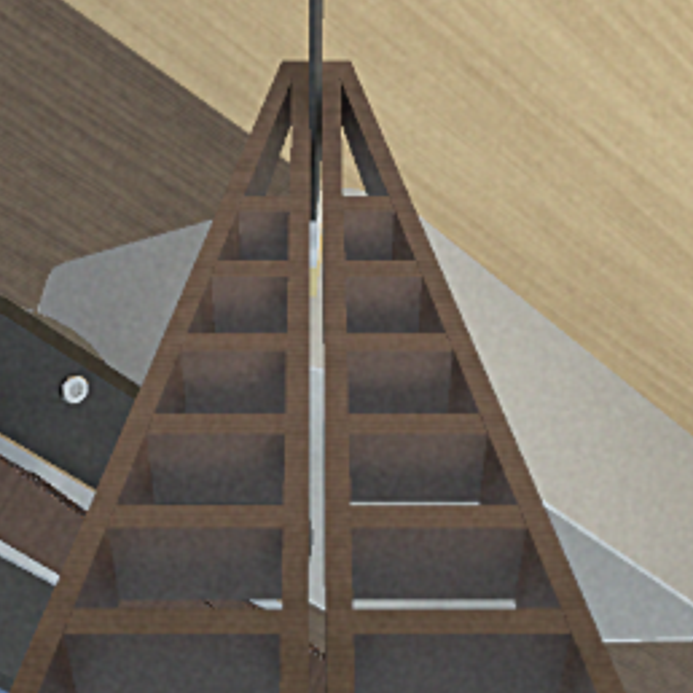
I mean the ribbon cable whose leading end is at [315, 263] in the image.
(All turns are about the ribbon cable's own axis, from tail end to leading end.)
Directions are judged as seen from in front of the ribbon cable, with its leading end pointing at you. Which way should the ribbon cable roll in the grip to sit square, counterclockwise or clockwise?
clockwise
